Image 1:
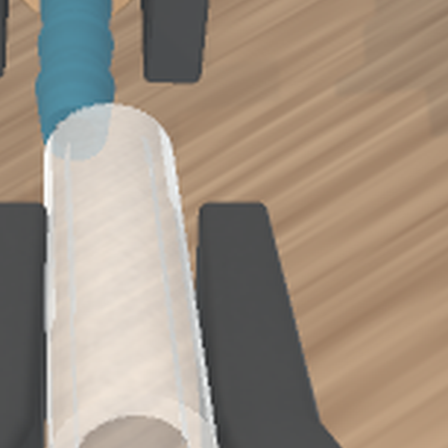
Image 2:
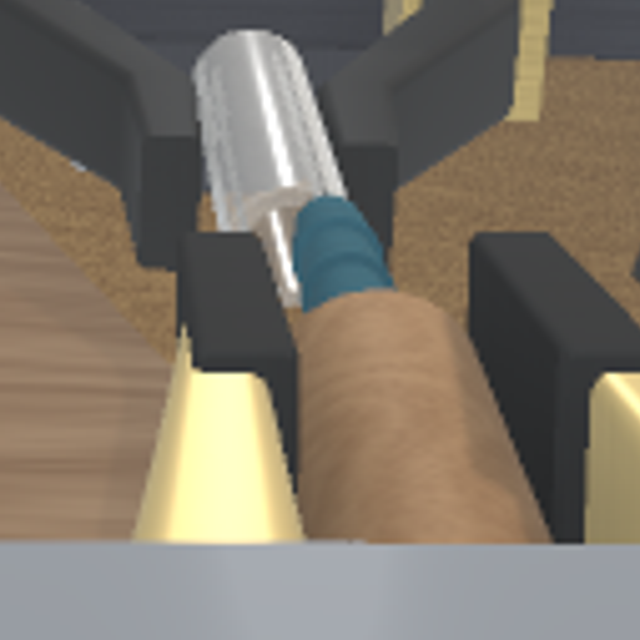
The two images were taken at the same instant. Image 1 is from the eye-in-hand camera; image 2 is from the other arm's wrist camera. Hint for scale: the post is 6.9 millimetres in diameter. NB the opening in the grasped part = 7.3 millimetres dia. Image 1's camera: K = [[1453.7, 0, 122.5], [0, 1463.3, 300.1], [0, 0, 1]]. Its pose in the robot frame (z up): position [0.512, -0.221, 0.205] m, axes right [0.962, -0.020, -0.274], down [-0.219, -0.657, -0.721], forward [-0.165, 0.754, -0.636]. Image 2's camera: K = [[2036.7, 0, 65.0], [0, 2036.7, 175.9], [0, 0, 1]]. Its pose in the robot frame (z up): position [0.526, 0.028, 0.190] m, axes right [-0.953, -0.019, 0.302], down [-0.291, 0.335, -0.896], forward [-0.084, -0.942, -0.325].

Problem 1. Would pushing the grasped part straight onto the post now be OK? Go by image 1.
Not yet. Tilt the grasped part's back end 4° away from the camera, pivoting on its leading end. Move the grasped part 2.8 mm left and 2.1 mm towards the camera. Then push it straight on.
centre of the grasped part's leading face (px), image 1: [108, 159]
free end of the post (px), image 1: [74, 134]
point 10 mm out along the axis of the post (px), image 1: [74, 208]
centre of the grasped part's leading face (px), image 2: [291, 248]
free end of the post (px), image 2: [328, 226]
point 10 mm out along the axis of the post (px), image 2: [316, 183]
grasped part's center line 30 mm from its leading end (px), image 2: [255, 106]
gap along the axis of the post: 0.6 mm
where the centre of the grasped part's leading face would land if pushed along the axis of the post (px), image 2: [291, 250]
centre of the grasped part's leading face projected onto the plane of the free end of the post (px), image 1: [108, 155]
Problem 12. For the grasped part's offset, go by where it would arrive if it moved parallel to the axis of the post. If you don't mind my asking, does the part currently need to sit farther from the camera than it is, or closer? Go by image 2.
closer
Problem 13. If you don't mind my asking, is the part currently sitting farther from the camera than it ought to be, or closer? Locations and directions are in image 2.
farther
